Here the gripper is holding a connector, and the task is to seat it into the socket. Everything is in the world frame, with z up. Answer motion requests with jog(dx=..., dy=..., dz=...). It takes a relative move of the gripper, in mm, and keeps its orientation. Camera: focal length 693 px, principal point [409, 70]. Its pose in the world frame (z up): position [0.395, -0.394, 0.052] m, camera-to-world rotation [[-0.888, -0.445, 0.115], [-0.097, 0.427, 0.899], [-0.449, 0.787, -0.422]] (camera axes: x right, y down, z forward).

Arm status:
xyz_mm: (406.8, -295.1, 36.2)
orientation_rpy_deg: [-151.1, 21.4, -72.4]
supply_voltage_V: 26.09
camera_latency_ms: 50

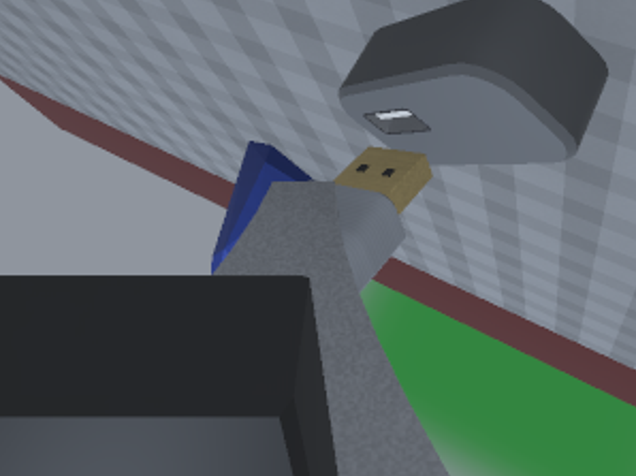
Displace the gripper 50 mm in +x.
jog(dx=50.0, dy=0.0, dz=0.0)
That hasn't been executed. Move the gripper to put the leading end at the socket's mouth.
jog(dx=3.1, dy=-5.5, dz=-3.3)
